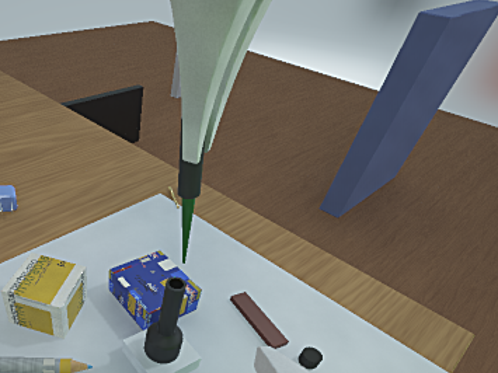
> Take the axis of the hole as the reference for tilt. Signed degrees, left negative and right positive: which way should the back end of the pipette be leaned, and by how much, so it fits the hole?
+7°

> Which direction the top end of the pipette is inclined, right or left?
It is inclined to the left.

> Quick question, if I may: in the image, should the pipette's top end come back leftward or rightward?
It should come back 7° rightward.

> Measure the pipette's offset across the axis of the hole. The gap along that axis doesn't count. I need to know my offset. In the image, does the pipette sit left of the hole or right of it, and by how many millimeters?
Right of it, 2.1 mm

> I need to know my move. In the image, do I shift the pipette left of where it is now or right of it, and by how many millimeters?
Left of it, 2.1 mm

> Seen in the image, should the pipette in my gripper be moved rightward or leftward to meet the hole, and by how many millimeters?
Leftward, 2.1 mm

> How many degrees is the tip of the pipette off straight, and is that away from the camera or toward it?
5°, toward the camera

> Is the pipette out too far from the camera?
Yes
